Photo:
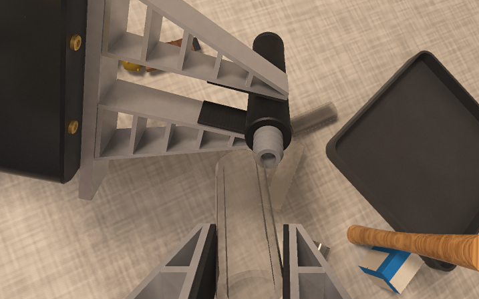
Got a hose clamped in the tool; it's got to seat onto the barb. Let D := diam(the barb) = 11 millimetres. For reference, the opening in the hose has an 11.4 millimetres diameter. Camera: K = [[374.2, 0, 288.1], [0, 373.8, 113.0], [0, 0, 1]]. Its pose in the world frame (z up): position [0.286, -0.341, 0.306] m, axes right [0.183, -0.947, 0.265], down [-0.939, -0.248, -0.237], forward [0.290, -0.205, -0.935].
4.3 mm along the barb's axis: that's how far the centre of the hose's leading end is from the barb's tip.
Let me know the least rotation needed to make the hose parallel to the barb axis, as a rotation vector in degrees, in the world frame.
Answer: [-5, -1, -5]

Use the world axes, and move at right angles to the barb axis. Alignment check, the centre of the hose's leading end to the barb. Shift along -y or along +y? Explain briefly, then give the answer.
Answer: Move right ≈ 9.2 mm, along [0.16, -0.97, 0.17]
Move farther from the camera ≈ -1.1 mm, along [-0.66, -0.24, -0.71]
y: 9.2 × -0.97 + -1.1 × -0.24 = -8.7 mm
So: -y

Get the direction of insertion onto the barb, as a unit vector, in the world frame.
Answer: [0.74, 0.00, -0.68]

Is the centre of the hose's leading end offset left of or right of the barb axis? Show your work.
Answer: Leading end at [240, 168], barb at [268, 159]
Gap along the axis ≈ 4.3 mm
Pushed straight on, it lands at [241, 160]
Its miss has a component of 26.7 px left
Scale that way ≈ 2.91 px/mm
Offset = 26.7 / 2.91 = 9.2 mm
So: left

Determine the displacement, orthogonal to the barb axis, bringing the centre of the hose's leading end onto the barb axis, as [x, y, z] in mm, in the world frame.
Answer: [2.2, -8.6, 2.4]

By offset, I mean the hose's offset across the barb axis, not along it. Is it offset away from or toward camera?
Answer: Away

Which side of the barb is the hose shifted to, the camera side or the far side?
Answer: The far side, 1.1 mm.

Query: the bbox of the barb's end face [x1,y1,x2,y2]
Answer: [255, 149, 280, 168]

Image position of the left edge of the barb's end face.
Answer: [255, 158]

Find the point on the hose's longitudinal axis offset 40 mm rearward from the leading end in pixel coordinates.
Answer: [249, 275]

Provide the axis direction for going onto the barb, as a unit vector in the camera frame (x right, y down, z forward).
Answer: [-0.04, -0.53, 0.85]

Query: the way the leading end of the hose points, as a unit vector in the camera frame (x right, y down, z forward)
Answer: [-0.16, -0.53, 0.83]
